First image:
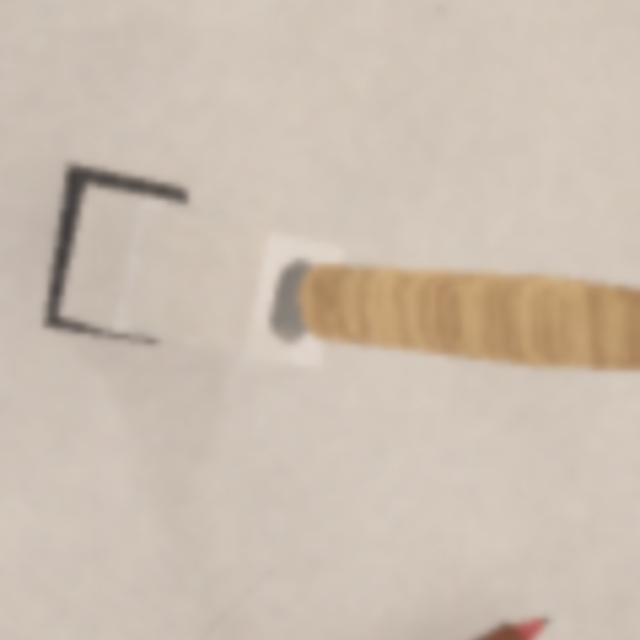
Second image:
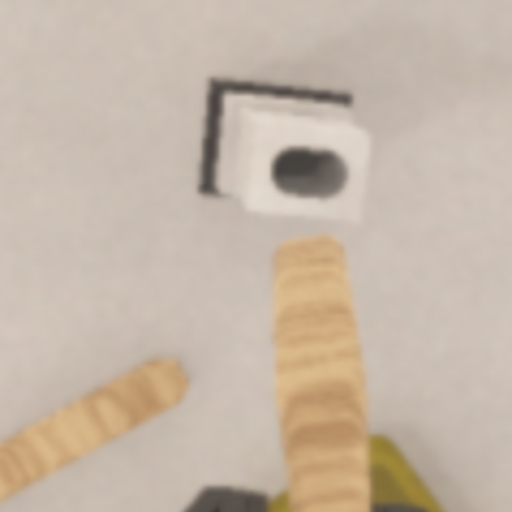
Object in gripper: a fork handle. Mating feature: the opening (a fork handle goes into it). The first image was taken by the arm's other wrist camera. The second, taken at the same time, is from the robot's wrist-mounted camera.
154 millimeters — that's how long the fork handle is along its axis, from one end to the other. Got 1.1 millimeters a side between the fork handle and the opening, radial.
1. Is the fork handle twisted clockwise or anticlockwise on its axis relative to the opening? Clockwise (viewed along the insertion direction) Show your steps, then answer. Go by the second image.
Across its leading end, its midline runs from [287, 252] to [329, 246]
Matched to the opening, that would run from [287, 246] to [329, 251]
So it's rolled about 15° anticlockwise
Answer: anticlockwise

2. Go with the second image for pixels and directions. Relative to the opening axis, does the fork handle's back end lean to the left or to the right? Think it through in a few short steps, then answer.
Leading end at [308, 249]
50 mm back along its center line: [318, 363]
If it were straight, that would be at [356, 311]
The difference has a component of 36.7 px to the left
At about 8.04 px/mm, that's 36.7 / 8.04 = 4.6 mm
Its back end leans asin(4.6 / 50) = 5° that way, so its leading end points to the right
Answer: left

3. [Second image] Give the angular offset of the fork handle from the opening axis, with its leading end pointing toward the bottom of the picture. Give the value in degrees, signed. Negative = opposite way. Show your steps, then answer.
Leading end at [308, 249]
50 mm back along its center line: [318, 363]
If it were straight, that would be at [356, 311]
The difference has a component of 51.8 px toward the bottom of the picture
At about 7.92 px/mm, that's 51.8 / 7.92 = 6.5 mm
Its back end leans asin(6.5 / 50) = 7° that way, so its leading end points toward the top of the picture
Answer: -7

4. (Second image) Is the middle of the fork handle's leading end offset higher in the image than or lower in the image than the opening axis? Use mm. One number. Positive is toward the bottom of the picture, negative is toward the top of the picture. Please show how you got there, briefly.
Leading end at [308, 249], opening at [309, 172]
Gap along the axis ≈ 17.9 mm
Pushed straight in, it lands at [296, 232]
Its miss has a component of 59.7 px toward the bottom of the picture
Scale that way ≈ 5.98 px/mm
Offset = 59.7 / 5.98 = 10.0 mm
Answer: 10.0
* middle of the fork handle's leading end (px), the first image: [311, 301]
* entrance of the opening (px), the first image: [295, 301]
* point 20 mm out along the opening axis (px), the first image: [373, 320]
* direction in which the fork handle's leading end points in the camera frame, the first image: [-0.56, 0.00, 0.83]
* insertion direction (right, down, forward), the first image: [-0.65, -0.10, 0.75]
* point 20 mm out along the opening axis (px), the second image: [324, 186]
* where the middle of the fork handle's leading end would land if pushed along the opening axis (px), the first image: [242, 284]
